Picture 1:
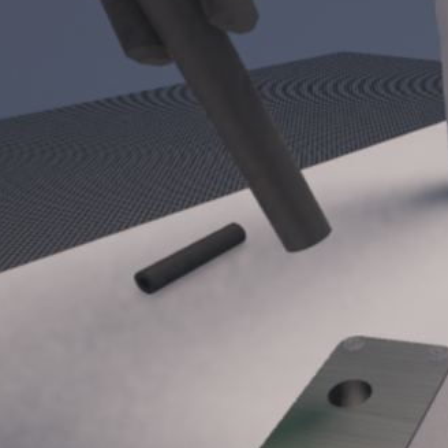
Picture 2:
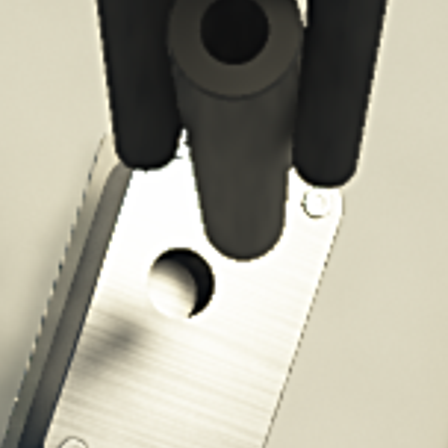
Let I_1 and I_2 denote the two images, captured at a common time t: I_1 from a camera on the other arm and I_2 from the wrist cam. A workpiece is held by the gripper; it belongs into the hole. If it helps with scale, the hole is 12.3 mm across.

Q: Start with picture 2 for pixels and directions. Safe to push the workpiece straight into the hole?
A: Not yet. Tilt the workpiece's rear end 16° right and 3° down in the image, pivoting on its tip. Shift the workpiece 1 mm right and 4 mm down in the image. Then slide it straight in.

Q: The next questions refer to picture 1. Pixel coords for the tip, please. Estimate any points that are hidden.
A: [308, 239]

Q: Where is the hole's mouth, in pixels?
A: [349, 393]

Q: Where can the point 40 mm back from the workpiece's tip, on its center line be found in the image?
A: [207, 59]

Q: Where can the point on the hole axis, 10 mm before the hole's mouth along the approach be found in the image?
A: [342, 363]

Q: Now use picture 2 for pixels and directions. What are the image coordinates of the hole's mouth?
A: [181, 282]

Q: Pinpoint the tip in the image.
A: [243, 219]

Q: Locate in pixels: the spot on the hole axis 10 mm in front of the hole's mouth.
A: [194, 275]

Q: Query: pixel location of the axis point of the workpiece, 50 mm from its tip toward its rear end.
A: [238, 108]

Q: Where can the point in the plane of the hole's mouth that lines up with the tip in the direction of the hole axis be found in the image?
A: [176, 261]

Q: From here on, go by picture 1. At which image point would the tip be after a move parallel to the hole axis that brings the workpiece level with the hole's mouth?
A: [348, 385]
